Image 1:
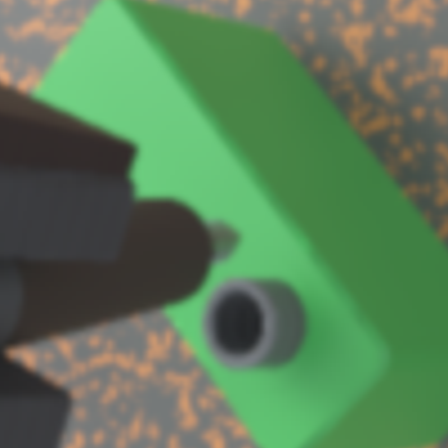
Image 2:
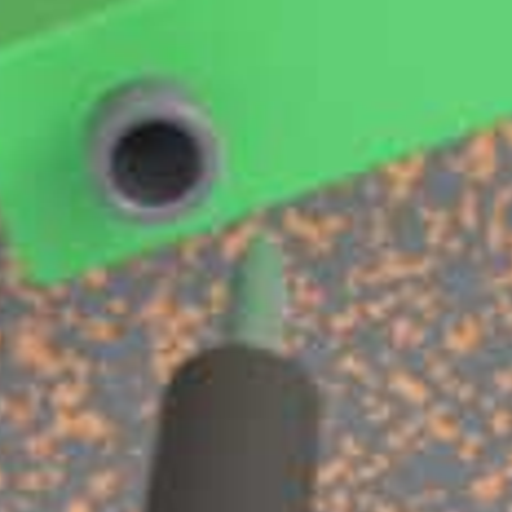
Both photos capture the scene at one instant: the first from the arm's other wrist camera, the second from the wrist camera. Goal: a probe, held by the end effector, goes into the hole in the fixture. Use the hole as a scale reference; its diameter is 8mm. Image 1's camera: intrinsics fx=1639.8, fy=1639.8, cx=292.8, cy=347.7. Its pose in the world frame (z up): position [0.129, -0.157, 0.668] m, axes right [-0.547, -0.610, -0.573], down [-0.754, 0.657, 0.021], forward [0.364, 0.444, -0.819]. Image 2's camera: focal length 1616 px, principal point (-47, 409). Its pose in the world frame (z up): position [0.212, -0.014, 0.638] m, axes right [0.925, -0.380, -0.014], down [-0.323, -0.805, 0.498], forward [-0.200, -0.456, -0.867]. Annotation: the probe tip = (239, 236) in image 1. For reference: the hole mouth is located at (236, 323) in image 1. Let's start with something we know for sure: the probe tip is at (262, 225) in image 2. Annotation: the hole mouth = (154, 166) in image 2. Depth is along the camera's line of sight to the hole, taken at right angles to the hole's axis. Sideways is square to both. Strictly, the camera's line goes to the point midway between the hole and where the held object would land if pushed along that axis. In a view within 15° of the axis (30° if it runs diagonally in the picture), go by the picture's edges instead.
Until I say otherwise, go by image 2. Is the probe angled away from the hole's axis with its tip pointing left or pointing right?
Right
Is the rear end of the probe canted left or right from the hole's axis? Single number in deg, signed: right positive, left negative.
-14.9
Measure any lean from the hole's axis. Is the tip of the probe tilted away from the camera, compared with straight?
No
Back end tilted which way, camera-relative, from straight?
Away from the camera.
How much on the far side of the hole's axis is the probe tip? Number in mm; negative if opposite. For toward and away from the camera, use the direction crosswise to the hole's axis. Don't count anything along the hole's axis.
8
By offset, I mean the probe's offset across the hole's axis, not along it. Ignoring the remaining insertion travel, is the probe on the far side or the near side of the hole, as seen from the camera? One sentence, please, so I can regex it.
It is on the far side.
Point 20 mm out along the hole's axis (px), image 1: (127, 325)
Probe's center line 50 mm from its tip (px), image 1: (44, 274)
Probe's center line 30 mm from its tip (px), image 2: (233, 468)
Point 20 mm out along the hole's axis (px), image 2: (180, 266)
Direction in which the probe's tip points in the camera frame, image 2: [0.21, -0.67, 0.72]
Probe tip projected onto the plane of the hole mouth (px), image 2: (260, 220)
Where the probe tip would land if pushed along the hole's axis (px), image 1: (245, 237)
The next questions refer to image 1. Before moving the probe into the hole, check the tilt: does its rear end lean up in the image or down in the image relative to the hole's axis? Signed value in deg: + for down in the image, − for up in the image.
5.8
